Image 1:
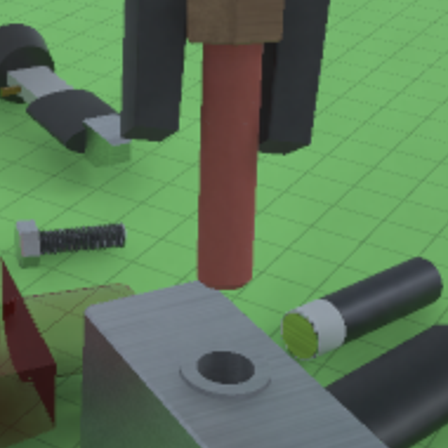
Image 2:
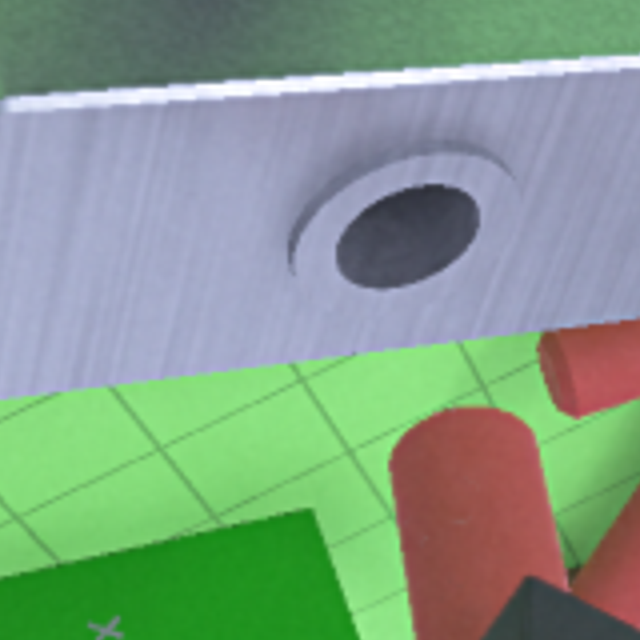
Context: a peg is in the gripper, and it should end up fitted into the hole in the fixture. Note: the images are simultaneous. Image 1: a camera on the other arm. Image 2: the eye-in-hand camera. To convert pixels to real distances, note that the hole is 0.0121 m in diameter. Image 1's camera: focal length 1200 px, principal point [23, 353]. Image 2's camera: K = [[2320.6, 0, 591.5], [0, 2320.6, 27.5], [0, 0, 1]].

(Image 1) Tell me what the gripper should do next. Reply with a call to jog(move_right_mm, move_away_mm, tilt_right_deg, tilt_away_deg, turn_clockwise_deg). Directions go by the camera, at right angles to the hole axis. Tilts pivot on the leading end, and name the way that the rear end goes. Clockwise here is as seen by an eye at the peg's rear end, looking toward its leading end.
jog(2.2, -1.2, 4, -13, 0)
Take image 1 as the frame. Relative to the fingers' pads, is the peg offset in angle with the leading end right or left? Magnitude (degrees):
Right, 8°
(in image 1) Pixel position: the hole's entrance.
[225, 367]
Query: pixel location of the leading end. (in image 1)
[224, 284]
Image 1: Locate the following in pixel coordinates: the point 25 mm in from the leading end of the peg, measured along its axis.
[228, 160]
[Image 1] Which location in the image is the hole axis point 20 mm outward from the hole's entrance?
[235, 285]
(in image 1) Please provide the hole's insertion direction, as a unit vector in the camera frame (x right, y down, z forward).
[0.00, 0.82, 0.57]
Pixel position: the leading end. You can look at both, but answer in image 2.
[460, 443]
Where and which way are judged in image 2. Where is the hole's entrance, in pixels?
[408, 237]
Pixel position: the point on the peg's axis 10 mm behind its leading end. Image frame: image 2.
[480, 551]
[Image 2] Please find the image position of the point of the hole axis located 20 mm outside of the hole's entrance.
[495, 437]
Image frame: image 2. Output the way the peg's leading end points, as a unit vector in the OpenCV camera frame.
[-0.18, -0.62, 0.76]
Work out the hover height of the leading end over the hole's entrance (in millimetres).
19 mm
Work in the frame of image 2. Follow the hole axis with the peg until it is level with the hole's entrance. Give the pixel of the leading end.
[378, 250]
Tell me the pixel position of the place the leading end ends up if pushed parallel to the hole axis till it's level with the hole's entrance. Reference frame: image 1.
[215, 362]
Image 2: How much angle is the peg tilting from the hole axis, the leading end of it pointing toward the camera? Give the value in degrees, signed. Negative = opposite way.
-10
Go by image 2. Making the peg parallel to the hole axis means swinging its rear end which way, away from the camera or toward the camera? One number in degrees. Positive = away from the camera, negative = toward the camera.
10
